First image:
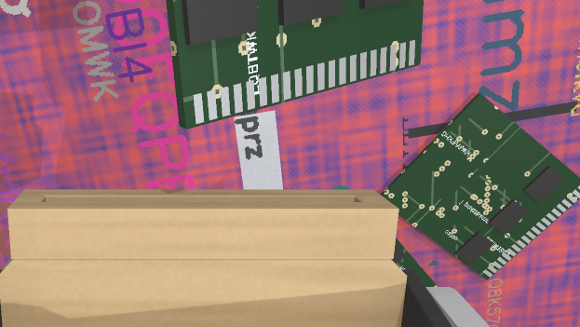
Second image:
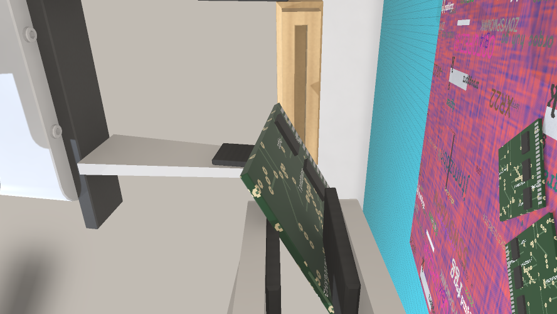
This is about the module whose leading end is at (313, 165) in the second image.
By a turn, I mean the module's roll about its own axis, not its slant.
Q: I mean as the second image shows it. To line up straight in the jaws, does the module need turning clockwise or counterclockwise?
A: Clockwise
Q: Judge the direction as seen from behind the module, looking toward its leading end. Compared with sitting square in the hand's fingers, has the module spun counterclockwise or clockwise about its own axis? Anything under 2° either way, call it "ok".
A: Counterclockwise
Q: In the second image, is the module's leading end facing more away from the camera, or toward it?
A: Away
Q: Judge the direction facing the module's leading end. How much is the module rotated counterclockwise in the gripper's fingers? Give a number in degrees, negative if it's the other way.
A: -30
